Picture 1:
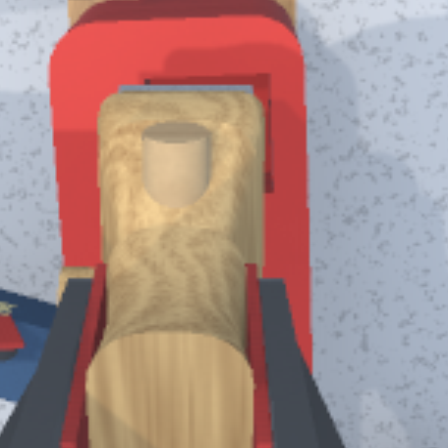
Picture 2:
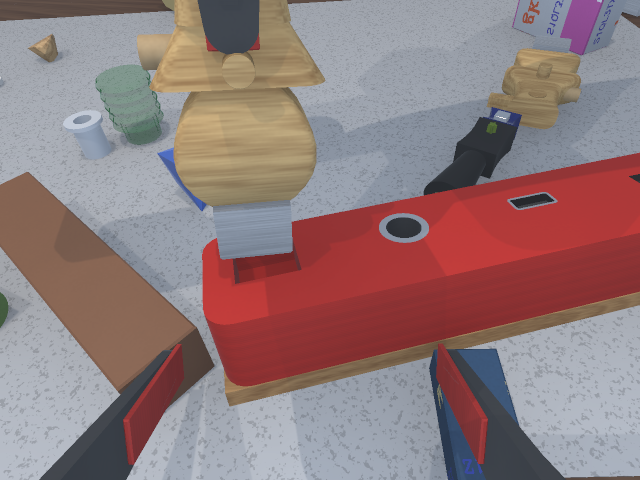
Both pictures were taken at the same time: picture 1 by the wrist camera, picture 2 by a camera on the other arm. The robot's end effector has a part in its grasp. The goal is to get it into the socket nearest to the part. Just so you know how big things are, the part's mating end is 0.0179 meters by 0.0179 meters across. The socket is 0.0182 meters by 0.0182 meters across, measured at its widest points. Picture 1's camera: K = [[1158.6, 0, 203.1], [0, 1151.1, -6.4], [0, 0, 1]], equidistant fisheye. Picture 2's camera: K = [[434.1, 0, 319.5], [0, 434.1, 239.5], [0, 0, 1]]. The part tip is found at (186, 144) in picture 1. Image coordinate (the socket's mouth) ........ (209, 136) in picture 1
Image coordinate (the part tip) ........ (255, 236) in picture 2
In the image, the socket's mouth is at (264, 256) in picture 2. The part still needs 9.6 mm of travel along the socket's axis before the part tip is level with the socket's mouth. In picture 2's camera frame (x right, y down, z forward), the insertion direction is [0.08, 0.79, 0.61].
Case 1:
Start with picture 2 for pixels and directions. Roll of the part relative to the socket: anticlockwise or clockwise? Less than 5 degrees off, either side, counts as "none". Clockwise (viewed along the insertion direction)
none

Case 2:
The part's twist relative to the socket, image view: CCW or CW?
CW

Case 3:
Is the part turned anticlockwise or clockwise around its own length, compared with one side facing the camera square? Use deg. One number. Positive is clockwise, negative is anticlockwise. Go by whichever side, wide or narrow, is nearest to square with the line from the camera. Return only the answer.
0

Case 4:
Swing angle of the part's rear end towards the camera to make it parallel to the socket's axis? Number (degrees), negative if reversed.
1

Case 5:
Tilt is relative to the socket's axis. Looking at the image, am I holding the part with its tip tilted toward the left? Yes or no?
Yes

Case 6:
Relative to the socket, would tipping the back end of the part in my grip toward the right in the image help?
No

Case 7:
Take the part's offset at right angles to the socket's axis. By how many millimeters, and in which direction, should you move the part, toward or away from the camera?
2.9 mm away from the camera
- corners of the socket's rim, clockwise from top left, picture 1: (144, 78), (269, 73), (273, 192), (151, 197)
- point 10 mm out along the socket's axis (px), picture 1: (208, 154)
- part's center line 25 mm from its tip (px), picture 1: (182, 217)
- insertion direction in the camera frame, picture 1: [0.02, -0.13, 0.99]
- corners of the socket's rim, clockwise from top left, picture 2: (231, 243), (290, 231), (301, 269), (235, 284)
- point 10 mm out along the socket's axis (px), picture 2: (258, 228)
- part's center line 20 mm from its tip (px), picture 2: (248, 168)
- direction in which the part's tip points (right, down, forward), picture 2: [-0.01, 0.81, 0.59]
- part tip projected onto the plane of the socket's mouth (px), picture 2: (261, 263)
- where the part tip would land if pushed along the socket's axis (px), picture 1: (189, 128)

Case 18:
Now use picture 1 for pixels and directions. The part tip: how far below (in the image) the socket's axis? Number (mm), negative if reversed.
-1.2

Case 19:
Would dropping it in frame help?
Yes
